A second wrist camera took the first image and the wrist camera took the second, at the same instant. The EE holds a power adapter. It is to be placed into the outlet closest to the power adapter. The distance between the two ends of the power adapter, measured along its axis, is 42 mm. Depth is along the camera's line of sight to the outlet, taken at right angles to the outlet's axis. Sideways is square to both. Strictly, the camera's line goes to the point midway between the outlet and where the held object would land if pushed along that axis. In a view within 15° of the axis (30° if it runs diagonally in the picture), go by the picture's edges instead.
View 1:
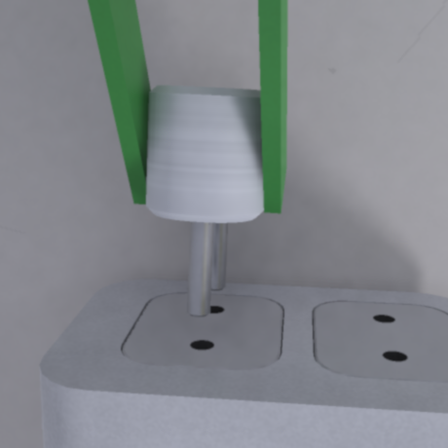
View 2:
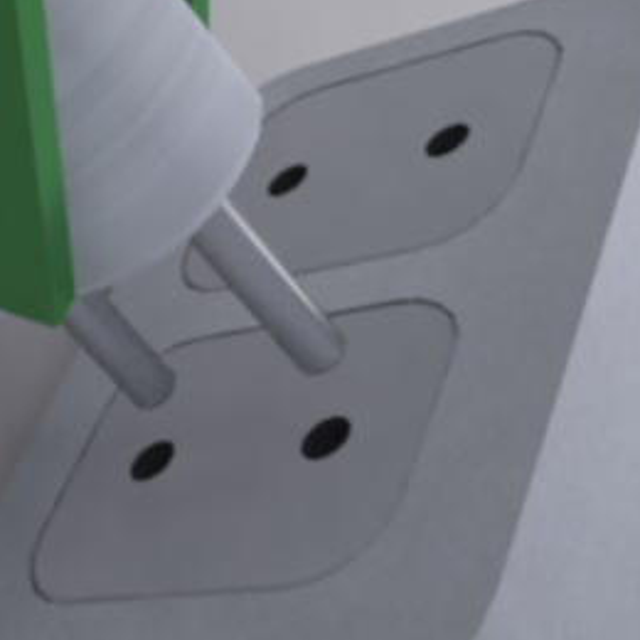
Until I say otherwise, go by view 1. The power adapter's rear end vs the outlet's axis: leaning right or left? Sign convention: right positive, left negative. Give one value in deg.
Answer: 2
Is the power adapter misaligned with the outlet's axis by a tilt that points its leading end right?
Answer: no
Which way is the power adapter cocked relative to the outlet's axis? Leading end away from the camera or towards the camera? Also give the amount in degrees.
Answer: 5 deg towards
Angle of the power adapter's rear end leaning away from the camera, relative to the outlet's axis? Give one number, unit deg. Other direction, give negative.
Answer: 5
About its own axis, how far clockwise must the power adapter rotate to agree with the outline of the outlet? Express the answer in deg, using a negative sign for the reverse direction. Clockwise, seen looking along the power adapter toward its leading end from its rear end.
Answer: -3
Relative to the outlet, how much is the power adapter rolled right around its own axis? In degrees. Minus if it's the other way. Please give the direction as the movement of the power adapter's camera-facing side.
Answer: -3
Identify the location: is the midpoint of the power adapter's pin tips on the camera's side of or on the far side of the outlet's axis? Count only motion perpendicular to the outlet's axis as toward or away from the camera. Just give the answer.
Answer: camera's side
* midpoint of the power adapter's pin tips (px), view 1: (207, 300)
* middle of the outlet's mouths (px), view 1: (208, 326)
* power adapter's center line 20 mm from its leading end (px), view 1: (211, 201)
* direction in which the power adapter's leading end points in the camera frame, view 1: [-0.05, 0.99, 0.16]
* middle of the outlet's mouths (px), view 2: (235, 449)
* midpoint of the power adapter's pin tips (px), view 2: (239, 377)
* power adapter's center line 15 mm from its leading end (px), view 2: (127, 249)
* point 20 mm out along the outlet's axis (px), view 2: (104, 288)
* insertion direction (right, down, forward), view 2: [0.55, 0.70, 0.45]
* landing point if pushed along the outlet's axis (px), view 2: (288, 439)
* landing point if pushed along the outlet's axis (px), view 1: (206, 336)
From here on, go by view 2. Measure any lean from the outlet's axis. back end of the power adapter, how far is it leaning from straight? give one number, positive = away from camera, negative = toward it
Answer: +4°
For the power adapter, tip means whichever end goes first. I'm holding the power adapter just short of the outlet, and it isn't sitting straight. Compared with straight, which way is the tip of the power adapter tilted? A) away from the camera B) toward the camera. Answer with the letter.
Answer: B
